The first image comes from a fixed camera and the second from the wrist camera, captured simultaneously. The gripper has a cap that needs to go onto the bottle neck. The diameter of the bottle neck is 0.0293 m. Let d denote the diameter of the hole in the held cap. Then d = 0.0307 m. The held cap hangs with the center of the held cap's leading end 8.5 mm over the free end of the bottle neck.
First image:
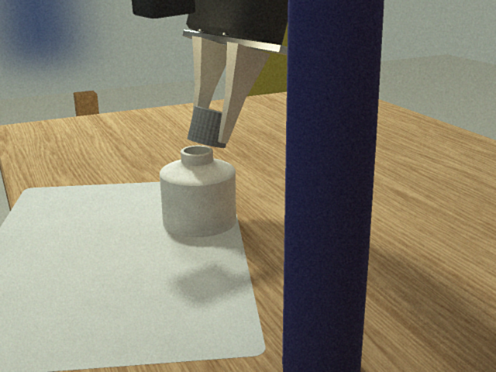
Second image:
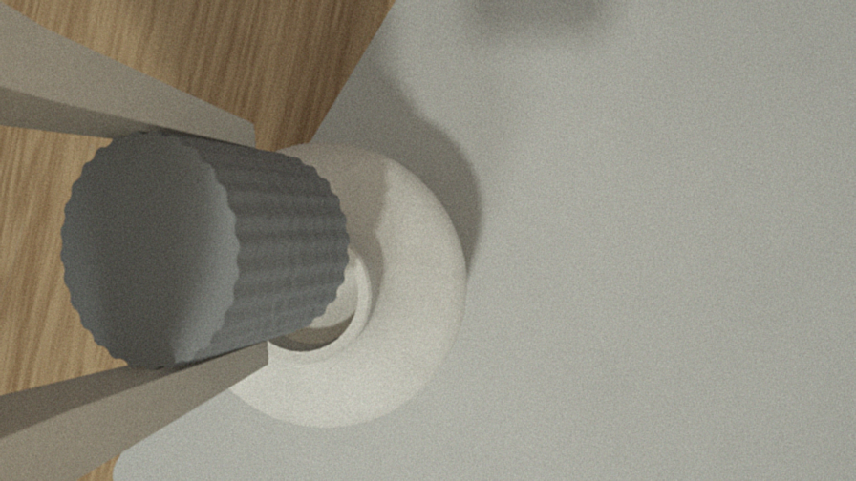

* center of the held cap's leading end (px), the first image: [206, 143]
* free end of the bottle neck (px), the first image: [196, 150]
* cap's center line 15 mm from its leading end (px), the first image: [210, 126]
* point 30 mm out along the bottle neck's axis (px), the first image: [195, 118]
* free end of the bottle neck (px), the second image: [300, 294]
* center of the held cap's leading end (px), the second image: [270, 244]
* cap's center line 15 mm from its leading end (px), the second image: [214, 247]
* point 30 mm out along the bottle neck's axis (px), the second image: [248, 313]
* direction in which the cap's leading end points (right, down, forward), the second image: [0.37, -0.04, 0.93]
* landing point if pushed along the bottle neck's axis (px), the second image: [283, 243]
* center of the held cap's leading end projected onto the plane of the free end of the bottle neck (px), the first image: [206, 152]
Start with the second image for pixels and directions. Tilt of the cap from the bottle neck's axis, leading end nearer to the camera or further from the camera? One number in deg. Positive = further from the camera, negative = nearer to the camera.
-19.2
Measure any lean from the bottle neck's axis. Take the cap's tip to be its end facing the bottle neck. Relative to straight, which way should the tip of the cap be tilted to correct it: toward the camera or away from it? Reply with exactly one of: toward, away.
away
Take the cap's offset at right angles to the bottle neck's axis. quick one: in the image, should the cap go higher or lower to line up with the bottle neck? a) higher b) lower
b
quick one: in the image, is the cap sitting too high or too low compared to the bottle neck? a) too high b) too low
a
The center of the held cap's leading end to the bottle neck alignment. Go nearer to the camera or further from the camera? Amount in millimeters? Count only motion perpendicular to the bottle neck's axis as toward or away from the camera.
1.3 mm nearer
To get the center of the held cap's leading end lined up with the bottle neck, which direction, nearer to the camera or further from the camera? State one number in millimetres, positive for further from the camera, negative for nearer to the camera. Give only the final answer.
-1.3
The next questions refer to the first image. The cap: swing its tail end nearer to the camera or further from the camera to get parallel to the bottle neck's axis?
nearer
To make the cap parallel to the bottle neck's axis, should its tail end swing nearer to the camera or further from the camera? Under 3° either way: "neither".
nearer
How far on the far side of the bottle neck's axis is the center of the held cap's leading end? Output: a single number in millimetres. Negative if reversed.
-6.9
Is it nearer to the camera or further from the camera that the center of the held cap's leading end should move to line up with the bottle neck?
further
